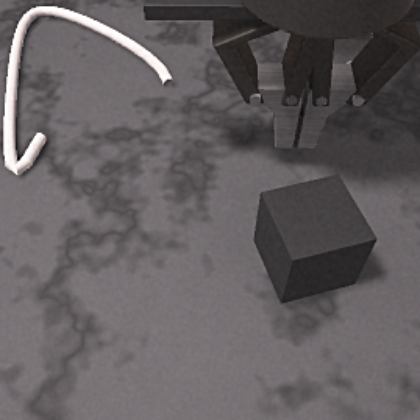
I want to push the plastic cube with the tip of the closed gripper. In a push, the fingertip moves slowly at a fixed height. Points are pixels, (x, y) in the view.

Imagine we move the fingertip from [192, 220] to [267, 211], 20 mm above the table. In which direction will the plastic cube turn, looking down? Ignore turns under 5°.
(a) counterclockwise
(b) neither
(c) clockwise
c
